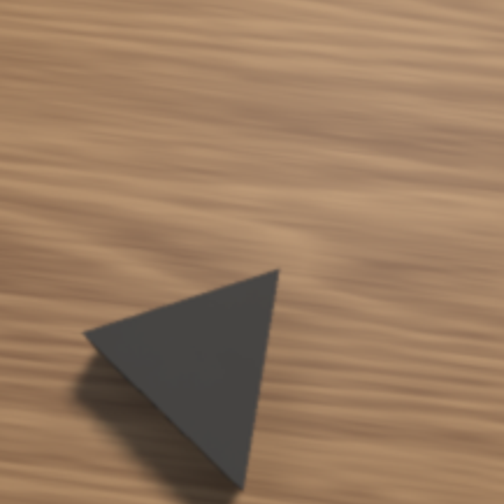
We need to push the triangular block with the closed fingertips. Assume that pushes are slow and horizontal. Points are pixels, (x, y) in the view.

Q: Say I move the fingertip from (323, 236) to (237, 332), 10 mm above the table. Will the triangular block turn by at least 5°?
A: No
